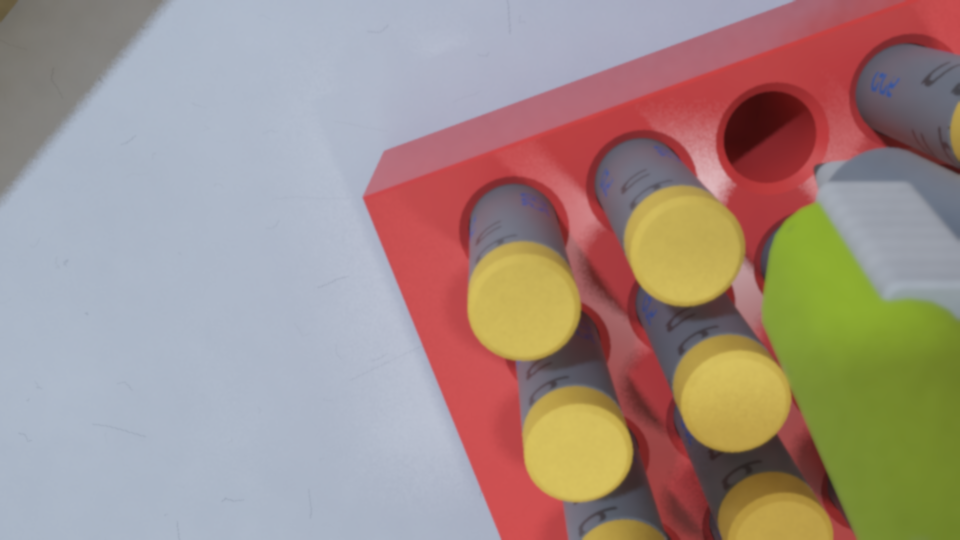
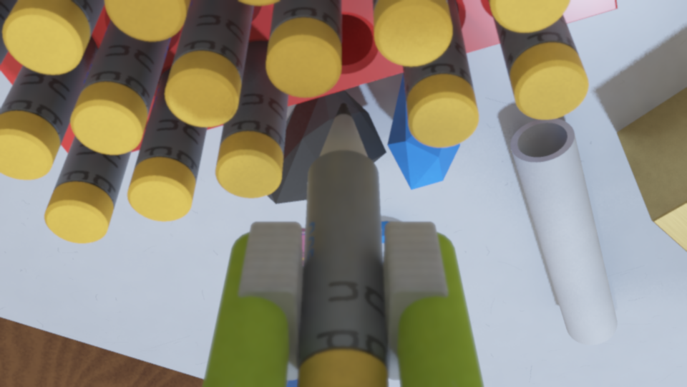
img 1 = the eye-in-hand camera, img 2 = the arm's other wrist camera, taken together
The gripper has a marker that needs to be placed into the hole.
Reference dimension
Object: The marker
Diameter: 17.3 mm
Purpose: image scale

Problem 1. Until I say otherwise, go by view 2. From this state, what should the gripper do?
It's lined up and straight, so push it straight in.
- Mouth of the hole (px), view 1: x=772, y=139
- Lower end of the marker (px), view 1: x=818, y=168
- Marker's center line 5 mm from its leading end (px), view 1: x=828, y=175
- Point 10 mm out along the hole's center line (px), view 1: x=786, y=148
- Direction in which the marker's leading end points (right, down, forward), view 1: [0.00, -0.29, 0.96]
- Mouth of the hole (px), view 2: x=342, y=44
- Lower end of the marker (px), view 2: x=343, y=105
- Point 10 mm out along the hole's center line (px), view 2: x=342, y=63
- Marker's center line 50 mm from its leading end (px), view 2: x=343, y=243
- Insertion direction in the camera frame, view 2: [0.00, -0.70, 0.72]
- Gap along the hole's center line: 29.5 mm
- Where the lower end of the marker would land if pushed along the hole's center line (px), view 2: x=343, y=44
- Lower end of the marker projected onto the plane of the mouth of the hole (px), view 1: x=771, y=138
